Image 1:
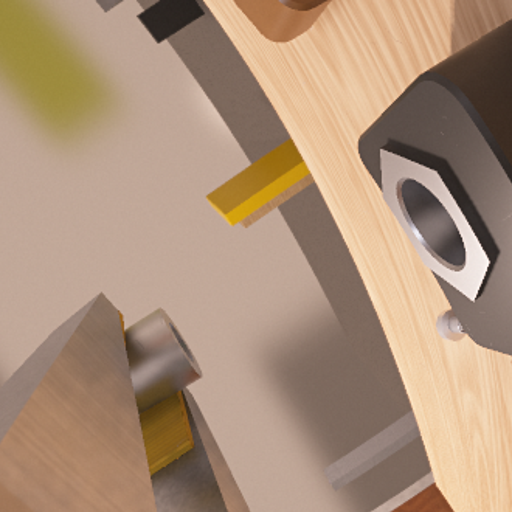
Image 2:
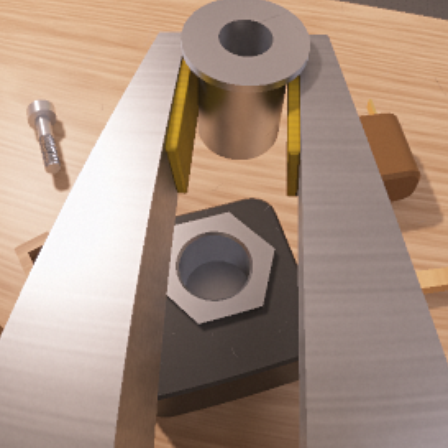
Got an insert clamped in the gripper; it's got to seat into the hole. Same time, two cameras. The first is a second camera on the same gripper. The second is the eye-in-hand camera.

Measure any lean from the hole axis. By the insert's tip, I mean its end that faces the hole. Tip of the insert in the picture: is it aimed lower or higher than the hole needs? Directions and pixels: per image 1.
lower
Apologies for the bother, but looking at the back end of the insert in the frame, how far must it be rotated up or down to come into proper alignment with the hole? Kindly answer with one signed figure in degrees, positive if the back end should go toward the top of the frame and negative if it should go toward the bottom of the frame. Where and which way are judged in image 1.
-3°
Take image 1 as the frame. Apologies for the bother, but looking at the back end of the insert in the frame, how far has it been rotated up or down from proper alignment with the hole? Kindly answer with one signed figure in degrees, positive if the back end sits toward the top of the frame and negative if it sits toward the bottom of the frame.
+3°
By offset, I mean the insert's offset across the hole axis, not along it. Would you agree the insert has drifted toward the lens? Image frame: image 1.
No
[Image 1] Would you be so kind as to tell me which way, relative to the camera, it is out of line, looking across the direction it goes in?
Away from the camera
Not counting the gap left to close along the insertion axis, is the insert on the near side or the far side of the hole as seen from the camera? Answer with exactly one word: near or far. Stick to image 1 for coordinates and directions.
far
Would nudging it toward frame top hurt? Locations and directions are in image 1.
Yes
